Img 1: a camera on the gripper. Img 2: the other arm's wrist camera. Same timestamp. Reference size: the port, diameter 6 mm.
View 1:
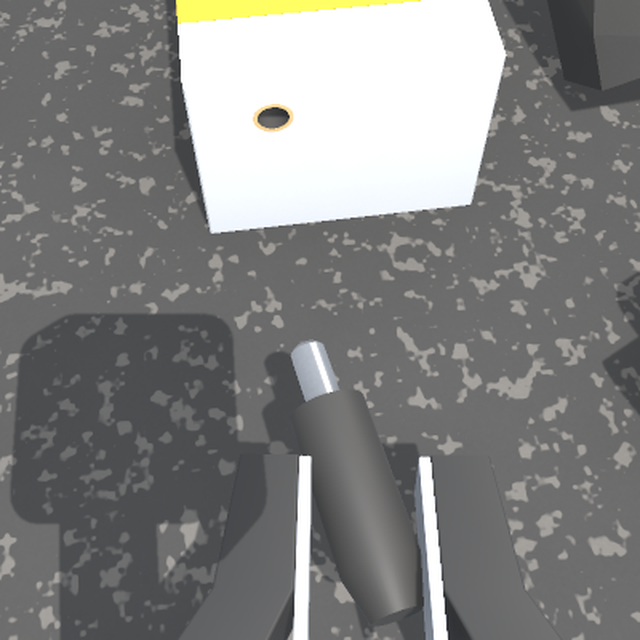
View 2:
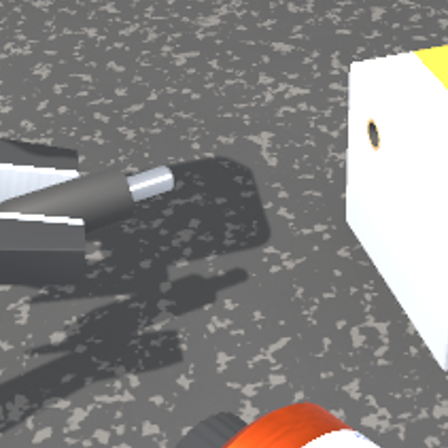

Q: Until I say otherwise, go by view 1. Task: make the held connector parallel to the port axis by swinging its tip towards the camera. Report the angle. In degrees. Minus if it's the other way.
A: -1
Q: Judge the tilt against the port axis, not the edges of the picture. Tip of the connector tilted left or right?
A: Left
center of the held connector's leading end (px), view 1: (305, 346)
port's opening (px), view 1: (273, 118)
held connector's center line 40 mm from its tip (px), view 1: (392, 598)
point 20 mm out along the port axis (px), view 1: (285, 204)
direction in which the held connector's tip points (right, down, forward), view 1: [-0.31, -0.81, 0.50]
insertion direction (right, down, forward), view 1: [-0.13, -0.84, 0.53]
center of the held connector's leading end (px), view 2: (170, 176)
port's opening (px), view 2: (373, 134)
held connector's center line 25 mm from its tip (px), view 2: (61, 212)
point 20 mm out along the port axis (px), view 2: (291, 151)
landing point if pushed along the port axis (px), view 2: (373, 134)
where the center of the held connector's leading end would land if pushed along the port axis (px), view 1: (274, 117)
